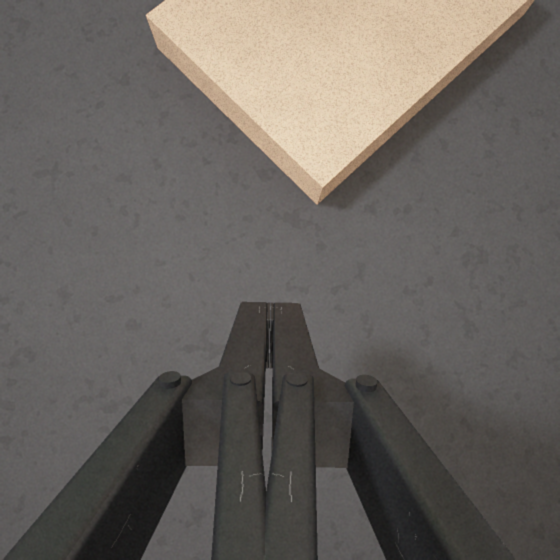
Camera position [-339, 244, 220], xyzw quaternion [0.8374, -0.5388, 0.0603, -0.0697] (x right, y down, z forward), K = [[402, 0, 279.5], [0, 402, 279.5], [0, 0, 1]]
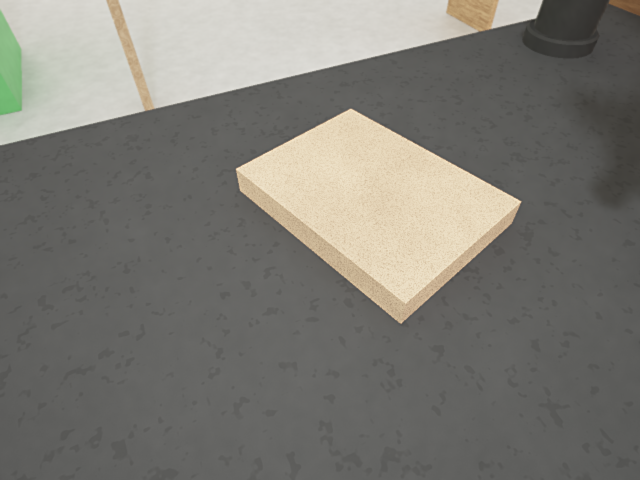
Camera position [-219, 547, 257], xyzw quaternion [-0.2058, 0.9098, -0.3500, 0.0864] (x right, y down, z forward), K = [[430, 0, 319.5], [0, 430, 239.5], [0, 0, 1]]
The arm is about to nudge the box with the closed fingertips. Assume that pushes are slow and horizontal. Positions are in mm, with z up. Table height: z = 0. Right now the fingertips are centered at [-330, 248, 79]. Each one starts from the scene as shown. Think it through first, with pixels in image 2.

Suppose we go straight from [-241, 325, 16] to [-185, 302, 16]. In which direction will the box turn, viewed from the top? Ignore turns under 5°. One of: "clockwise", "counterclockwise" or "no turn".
Center of mass: [371, 195]
Path: [488, 268] to [420, 223]
Looking along the push, its line passes 1 mm right of the center of mass.
That leaves almost no lever to turn it.
Answer: no turn

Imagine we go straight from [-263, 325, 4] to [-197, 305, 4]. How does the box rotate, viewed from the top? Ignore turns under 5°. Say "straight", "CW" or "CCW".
Center of mass: [371, 195]
Path: [515, 288] to [433, 240]
Looking along the push, its line passes 2 mm left of the center of mass.
That leaves almost no lever to turn it.
Answer: straight
